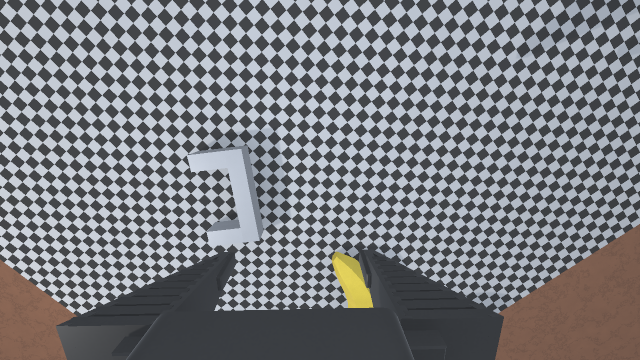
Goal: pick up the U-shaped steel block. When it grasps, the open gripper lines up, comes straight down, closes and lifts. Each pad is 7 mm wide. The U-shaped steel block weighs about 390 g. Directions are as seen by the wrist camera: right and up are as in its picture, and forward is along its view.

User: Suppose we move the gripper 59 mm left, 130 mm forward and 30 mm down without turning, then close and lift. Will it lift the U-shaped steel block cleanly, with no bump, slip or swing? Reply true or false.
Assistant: false

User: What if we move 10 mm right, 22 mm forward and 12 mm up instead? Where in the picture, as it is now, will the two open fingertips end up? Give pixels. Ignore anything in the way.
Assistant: [264, 225] and [369, 223]

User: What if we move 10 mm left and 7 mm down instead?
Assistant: [214, 272] and [338, 269]

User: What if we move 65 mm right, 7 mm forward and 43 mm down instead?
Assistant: [365, 336] and [481, 333]

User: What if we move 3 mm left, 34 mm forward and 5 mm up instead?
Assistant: [249, 233] and [346, 232]

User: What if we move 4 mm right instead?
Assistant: [243, 258] and [367, 256]

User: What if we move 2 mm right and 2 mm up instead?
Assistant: [239, 254] and [362, 252]

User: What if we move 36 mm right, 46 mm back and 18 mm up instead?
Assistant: [302, 244] and [491, 240]
